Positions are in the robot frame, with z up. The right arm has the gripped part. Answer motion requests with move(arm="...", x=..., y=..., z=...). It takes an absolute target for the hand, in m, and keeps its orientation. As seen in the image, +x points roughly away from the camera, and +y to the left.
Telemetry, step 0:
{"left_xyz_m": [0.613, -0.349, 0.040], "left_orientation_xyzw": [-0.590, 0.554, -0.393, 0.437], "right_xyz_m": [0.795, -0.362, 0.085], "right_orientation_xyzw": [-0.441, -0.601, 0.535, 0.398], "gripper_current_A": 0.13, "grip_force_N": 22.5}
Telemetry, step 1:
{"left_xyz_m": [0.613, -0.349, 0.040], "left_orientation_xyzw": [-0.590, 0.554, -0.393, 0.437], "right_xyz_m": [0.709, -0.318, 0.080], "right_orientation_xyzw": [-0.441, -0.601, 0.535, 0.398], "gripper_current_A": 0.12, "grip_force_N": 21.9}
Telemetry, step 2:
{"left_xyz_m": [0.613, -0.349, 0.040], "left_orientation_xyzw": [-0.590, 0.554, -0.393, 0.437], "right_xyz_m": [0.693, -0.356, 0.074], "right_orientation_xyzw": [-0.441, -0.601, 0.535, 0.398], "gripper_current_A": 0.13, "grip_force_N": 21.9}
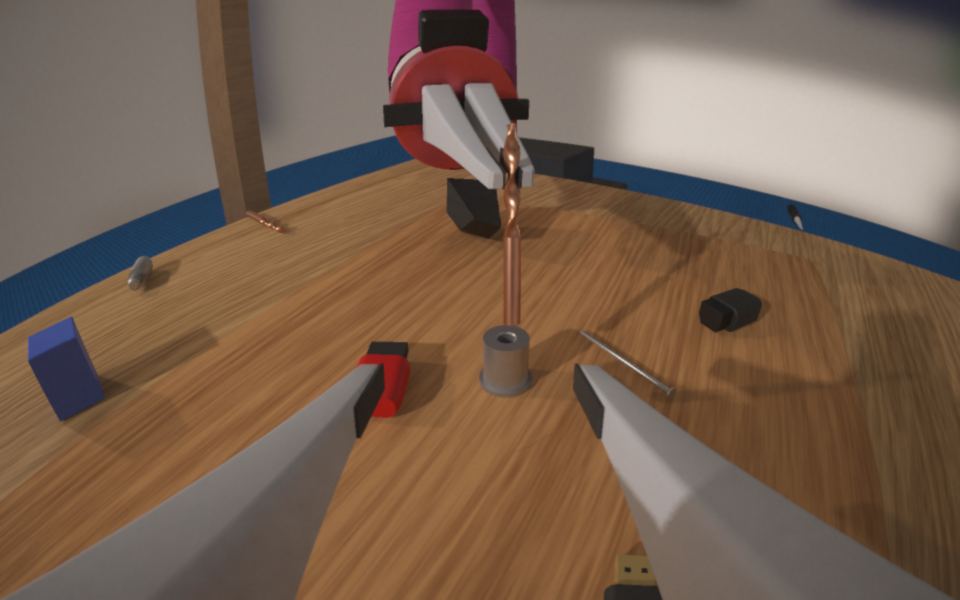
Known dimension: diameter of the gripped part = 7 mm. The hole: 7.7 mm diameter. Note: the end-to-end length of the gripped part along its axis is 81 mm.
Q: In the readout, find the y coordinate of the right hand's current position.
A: -0.356
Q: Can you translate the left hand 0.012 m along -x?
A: move(arm="left", x=0.601, y=-0.349, z=0.040)
